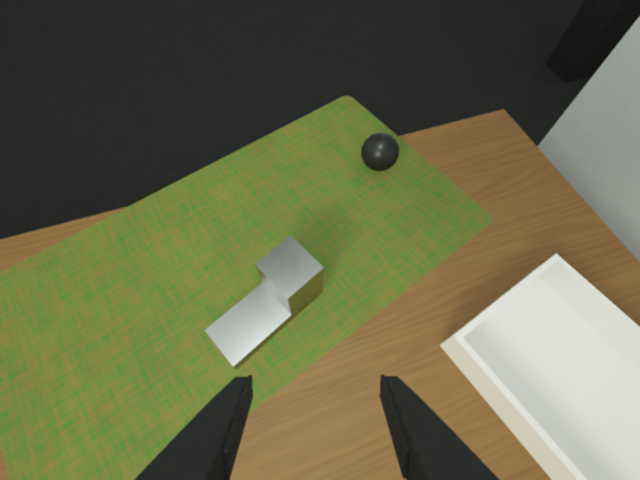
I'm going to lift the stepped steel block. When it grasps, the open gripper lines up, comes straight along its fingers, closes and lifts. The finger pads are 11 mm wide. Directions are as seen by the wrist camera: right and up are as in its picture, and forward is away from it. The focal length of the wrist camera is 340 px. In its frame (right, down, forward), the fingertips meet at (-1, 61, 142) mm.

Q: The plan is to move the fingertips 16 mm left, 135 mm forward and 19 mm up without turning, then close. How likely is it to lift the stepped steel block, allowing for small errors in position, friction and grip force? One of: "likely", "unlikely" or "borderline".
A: unlikely
